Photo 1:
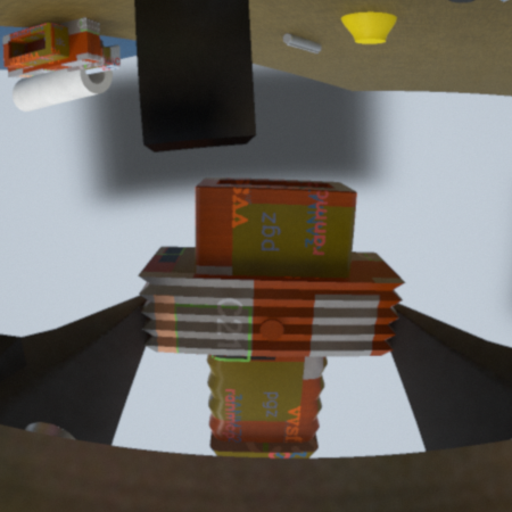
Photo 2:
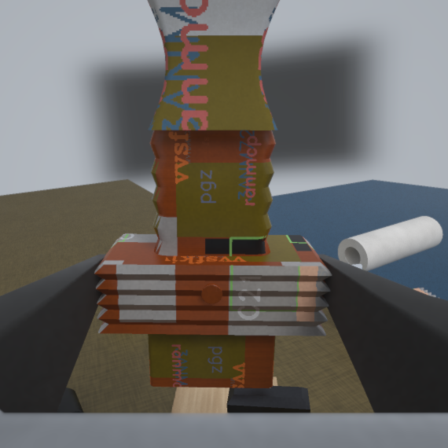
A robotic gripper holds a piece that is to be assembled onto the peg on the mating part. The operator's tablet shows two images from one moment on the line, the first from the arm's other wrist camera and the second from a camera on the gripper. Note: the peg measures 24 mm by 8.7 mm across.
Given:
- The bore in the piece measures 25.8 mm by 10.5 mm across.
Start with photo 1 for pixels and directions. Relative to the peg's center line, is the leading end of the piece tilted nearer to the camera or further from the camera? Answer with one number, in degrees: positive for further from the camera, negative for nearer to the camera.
3
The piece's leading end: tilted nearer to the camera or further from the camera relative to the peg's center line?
Further
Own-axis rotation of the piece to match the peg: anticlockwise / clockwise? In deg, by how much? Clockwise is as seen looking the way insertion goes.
Clockwise, 9 degrees
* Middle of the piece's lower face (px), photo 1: [275, 183]
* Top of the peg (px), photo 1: [200, 147]
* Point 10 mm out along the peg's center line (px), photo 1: [203, 191]
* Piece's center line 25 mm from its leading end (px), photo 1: [270, 287]
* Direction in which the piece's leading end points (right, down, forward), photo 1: [0.04, -0.96, -0.27]
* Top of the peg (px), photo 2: [267, 390]
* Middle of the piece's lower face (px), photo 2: [211, 365]
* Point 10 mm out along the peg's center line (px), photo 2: [265, 361]
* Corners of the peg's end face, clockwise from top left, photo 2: [235, 383], [301, 386], [302, 398], [233, 394]
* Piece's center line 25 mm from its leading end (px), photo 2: [211, 289]
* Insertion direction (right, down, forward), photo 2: [0.09, 0.97, 0.22]
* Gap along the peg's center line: 9.2 mm
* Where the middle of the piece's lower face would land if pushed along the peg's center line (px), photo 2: [213, 392]
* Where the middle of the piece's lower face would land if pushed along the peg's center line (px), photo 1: [273, 142]
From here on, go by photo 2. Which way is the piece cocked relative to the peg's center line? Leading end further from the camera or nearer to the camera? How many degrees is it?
Further, 3 degrees
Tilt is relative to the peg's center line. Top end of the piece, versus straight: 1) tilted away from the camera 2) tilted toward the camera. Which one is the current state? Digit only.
2
